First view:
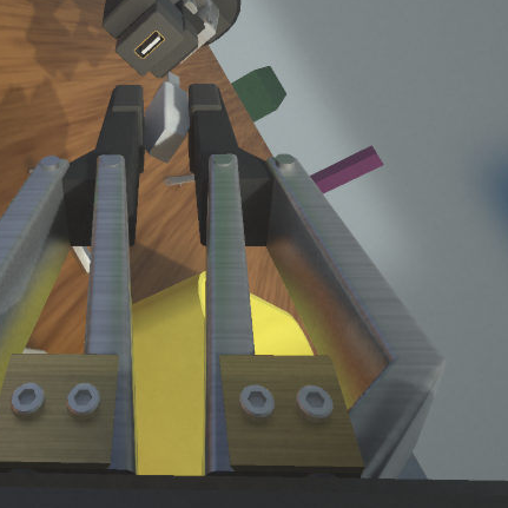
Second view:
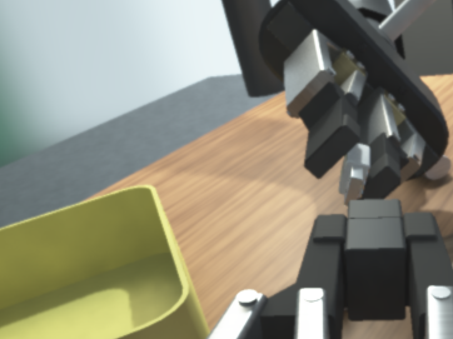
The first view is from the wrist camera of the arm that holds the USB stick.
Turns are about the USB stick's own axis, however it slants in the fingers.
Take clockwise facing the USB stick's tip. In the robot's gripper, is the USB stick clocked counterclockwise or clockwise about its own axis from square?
counterclockwise
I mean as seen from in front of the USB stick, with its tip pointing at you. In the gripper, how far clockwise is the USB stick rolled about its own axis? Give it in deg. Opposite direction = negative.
-30
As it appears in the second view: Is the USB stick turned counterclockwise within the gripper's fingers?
yes
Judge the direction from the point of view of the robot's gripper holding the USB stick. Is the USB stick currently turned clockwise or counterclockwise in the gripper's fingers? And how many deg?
clockwise, 30°
